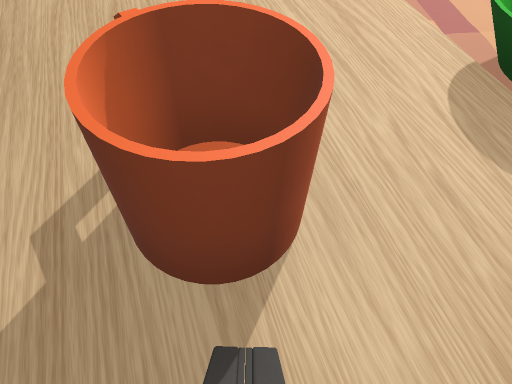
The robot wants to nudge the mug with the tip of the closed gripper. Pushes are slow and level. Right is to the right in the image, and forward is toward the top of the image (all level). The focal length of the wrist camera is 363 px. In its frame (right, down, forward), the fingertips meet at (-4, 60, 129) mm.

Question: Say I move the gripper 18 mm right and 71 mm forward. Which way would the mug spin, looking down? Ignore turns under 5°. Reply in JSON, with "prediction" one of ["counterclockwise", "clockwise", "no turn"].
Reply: {"prediction": "counterclockwise"}
